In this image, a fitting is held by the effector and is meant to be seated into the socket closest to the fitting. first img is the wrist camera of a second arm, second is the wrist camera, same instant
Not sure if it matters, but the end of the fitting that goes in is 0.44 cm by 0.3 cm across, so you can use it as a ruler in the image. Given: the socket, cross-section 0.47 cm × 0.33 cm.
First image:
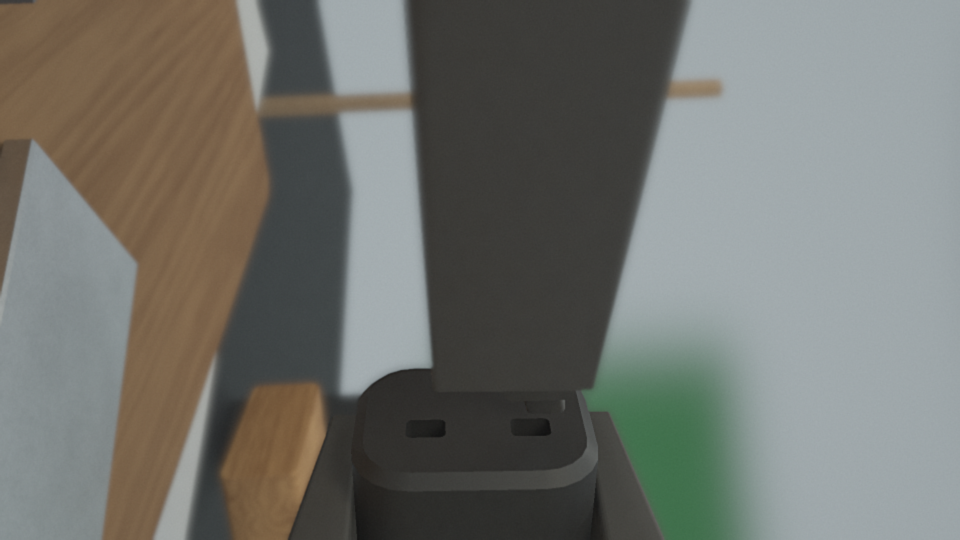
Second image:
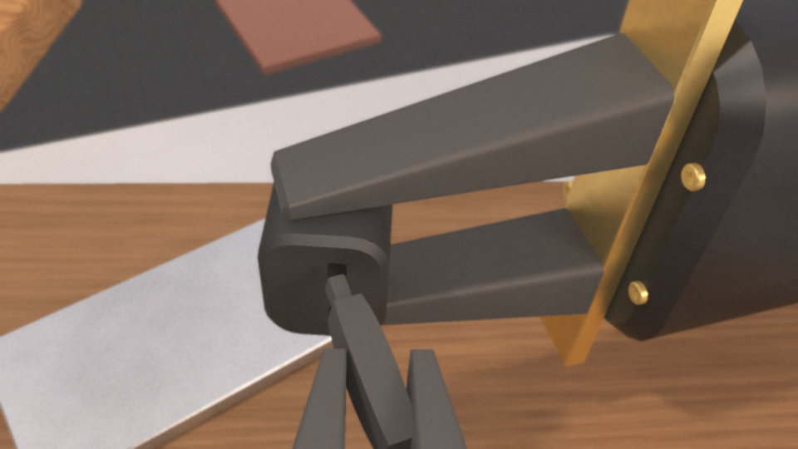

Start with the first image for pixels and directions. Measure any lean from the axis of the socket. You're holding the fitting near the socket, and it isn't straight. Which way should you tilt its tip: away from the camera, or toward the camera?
toward

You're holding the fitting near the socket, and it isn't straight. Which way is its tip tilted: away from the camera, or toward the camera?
away

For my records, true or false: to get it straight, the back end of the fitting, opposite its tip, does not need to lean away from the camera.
False

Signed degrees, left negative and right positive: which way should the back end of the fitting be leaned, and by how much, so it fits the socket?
+9°

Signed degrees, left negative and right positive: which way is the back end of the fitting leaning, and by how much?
-9°

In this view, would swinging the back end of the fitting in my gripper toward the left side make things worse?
Yes

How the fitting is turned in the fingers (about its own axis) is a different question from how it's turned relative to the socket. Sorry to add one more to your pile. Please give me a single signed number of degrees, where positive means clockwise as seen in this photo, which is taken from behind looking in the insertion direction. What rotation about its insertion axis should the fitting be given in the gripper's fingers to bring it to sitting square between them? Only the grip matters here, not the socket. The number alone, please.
-10

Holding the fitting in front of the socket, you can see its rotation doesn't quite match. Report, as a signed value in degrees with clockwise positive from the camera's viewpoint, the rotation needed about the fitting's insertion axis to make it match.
-8 degrees

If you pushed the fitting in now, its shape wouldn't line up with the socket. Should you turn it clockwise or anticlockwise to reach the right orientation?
Turn it anticlockwise.

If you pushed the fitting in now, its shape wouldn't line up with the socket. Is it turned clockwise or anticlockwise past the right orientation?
It's turned clockwise past it.

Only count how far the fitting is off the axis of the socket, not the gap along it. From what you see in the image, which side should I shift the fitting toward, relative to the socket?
The left

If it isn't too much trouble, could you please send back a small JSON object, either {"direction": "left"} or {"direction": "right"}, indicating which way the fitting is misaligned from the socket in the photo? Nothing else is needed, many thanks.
{"direction": "right"}
